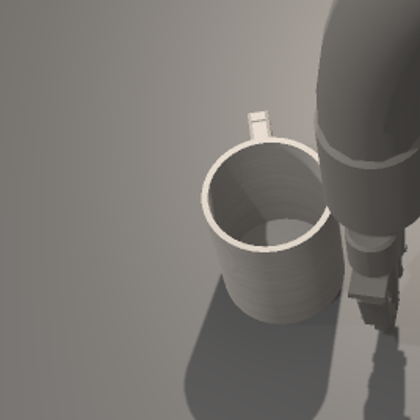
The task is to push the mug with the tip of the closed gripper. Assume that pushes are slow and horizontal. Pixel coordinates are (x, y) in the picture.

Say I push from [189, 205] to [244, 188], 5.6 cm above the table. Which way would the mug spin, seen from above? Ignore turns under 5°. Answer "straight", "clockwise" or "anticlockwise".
clockwise
